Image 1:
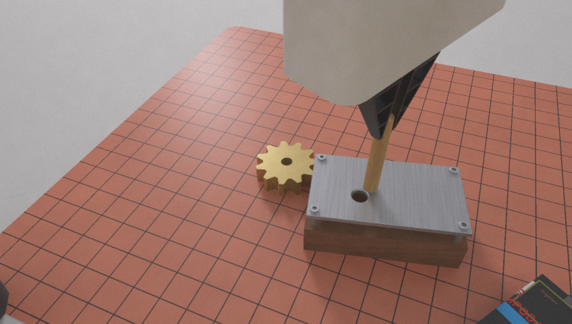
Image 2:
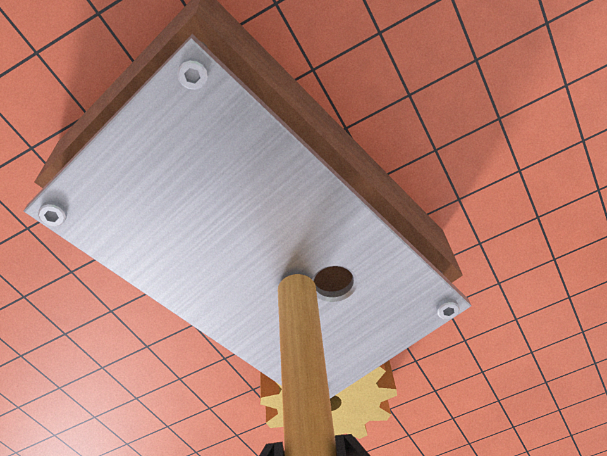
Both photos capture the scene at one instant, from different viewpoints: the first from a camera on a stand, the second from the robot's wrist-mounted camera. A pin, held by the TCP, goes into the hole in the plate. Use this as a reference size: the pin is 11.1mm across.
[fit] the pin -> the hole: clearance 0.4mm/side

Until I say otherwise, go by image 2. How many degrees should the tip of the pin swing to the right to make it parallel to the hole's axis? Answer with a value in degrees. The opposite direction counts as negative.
0.0
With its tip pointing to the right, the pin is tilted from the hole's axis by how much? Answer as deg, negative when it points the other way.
0.0
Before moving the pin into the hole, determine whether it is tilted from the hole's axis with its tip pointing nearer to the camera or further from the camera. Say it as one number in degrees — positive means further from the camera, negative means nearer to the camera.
1.3
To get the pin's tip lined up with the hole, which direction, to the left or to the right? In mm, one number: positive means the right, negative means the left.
10.9
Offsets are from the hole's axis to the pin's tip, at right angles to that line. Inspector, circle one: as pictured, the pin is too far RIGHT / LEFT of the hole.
Left
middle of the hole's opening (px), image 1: x=360, y=195
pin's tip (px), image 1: x=370, y=187
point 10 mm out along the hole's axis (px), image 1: x=361, y=186
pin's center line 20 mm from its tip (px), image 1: x=374, y=168
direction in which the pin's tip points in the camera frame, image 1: [0.00, 0.71, 0.71]
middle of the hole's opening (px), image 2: x=334, y=284
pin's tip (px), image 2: x=296, y=289
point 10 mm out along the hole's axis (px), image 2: x=337, y=307
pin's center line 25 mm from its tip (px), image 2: x=302, y=351
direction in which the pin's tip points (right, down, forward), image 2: [-0.06, -0.55, 0.84]
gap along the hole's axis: 1.4 mm
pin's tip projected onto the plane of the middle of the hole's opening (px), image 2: x=296, y=286
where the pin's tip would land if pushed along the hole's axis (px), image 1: x=370, y=188
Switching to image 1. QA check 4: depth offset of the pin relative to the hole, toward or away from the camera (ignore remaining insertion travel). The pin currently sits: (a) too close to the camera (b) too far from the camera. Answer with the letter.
b
